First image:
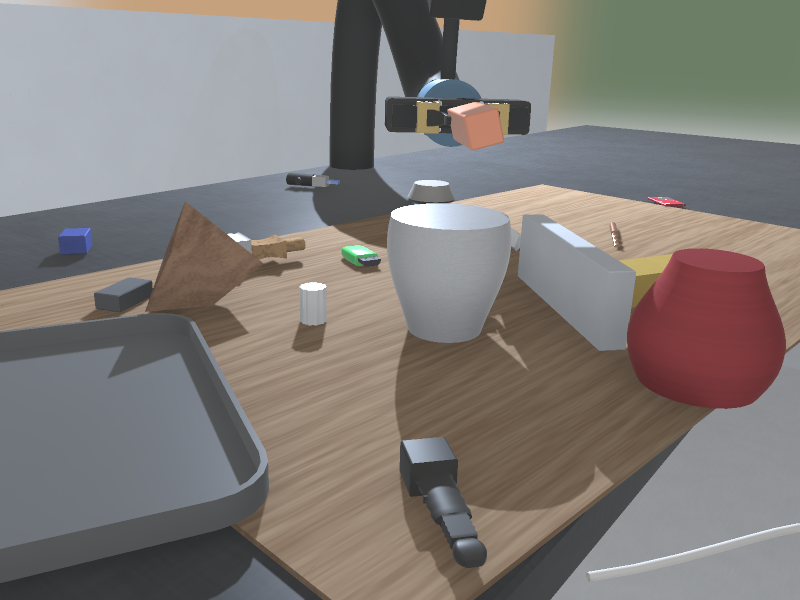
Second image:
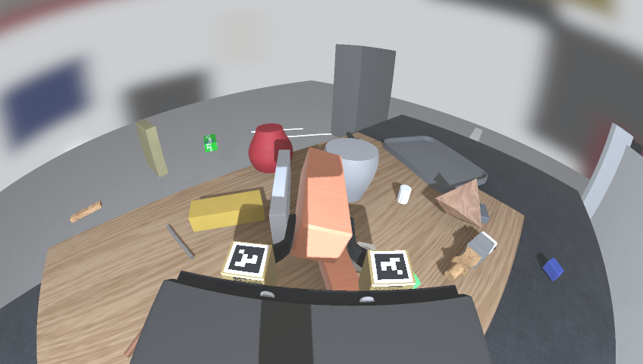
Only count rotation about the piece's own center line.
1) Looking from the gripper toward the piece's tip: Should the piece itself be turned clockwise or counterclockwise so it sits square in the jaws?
Counterclockwise
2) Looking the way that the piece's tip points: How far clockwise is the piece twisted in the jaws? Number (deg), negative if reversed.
15
